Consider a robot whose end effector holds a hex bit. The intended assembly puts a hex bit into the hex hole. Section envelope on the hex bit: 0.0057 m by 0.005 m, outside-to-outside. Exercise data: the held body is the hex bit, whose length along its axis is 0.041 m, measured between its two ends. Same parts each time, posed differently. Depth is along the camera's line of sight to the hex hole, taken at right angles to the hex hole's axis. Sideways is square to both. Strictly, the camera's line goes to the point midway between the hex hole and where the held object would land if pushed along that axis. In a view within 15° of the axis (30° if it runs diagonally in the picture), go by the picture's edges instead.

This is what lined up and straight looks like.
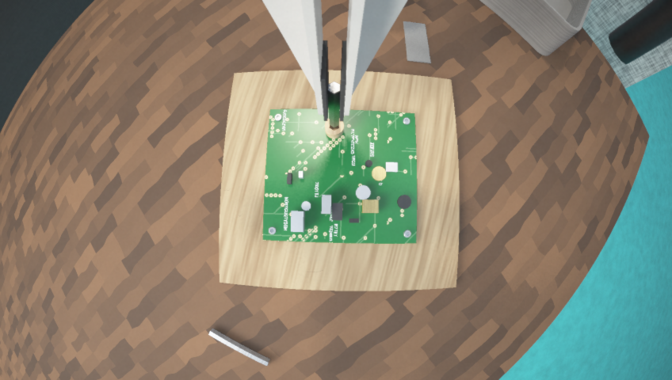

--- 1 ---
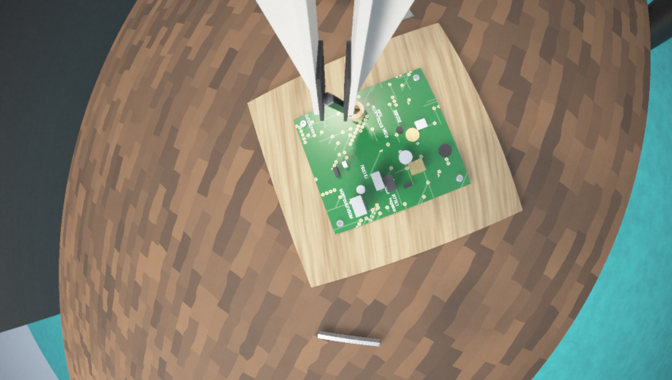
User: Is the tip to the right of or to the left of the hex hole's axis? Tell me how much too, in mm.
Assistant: 2.6 mm left
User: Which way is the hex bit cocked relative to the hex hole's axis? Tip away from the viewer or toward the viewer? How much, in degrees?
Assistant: 6° away
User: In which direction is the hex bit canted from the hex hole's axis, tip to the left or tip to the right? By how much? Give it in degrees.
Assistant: 7° right
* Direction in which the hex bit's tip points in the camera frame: [0.26, -0.15, 0.95]

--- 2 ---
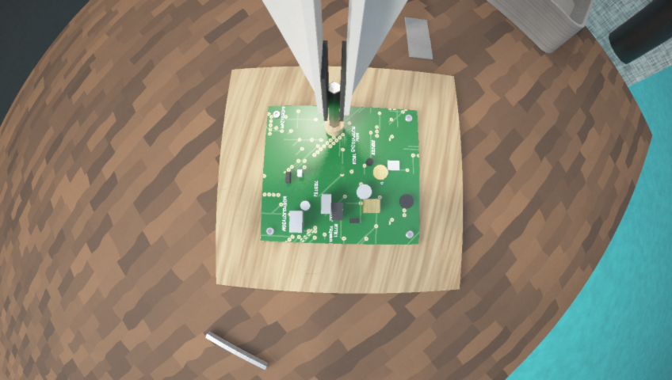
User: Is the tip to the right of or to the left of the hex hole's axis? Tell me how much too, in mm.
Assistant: 0.1 mm left
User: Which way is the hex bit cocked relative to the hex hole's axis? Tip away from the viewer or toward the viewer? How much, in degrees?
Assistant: 0°
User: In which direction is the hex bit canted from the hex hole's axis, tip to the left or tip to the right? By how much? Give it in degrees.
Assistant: 0°
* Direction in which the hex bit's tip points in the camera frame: [0.00, 0.09, 1.00]

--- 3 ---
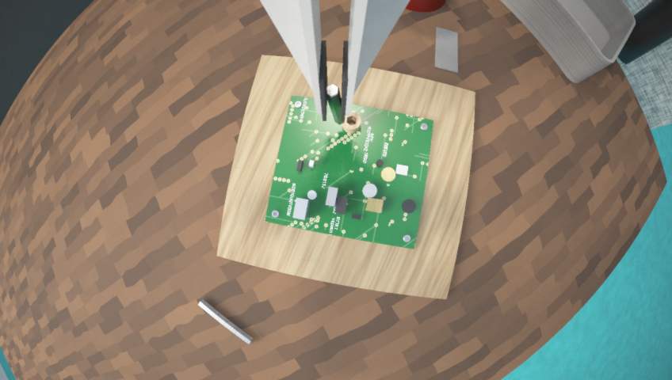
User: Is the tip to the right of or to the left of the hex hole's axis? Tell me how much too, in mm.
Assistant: 6.0 mm left
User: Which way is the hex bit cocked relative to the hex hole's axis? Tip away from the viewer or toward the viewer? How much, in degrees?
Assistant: 2° away
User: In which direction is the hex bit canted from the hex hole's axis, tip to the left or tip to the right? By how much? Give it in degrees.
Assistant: 3° right
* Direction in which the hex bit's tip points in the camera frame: [0.09, 0.03, 1.00]
